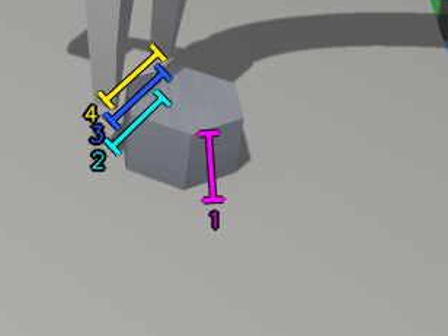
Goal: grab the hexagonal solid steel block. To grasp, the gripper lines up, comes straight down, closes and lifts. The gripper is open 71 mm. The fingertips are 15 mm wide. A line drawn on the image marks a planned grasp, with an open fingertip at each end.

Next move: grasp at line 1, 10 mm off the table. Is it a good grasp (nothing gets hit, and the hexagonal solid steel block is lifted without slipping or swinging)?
No.
